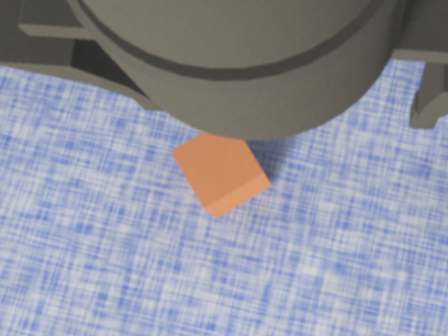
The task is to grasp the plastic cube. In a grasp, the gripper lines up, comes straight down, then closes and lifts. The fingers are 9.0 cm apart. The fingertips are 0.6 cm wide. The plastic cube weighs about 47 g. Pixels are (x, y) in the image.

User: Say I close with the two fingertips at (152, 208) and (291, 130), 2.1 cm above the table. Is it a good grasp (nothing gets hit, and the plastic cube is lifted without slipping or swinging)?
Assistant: Yes
